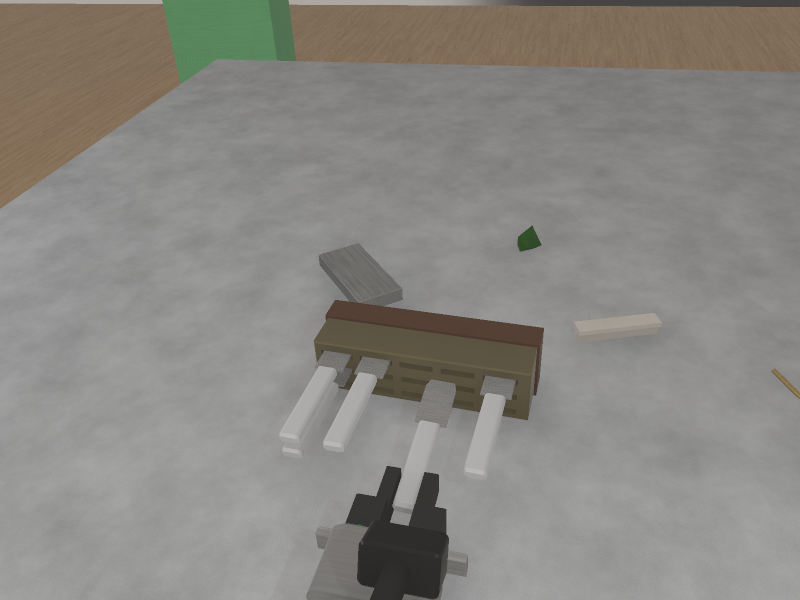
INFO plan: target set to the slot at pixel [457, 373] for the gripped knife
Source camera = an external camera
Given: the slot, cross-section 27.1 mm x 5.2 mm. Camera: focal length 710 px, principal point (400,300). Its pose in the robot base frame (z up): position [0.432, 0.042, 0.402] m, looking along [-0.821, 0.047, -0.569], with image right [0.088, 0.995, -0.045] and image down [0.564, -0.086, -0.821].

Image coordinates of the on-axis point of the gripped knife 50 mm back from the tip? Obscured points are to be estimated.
(429,426)
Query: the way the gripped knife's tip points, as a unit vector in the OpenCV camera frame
[0.25, -0.55, 0.80]
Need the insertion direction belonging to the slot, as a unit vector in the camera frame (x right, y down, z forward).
[0.28, -0.56, 0.78]
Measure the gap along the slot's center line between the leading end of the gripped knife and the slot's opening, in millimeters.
7.8 mm
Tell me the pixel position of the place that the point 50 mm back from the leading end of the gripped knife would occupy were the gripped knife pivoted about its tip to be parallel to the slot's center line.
(426,426)
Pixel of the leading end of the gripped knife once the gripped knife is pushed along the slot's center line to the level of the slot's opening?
(445,375)
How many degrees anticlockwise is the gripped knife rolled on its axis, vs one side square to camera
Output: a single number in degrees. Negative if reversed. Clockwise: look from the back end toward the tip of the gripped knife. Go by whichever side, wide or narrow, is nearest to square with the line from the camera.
9
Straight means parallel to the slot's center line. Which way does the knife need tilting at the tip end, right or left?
Right
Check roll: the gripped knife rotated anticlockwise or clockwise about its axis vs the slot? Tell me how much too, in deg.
clockwise, 4°
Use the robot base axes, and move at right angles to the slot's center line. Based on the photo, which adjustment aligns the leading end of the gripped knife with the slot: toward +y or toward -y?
+y
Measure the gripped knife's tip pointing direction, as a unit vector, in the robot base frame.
[-0.94, 0.33, -0.01]
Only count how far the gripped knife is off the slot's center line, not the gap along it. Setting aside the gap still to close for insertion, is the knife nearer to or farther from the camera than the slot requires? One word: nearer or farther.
farther
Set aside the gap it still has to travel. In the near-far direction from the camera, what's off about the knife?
It's too far from the camera.
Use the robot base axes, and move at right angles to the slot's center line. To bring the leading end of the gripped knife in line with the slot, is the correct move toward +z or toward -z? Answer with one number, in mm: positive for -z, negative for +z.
-3.7
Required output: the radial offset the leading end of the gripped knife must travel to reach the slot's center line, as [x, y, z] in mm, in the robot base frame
[3.4, 8.8, 3.7]
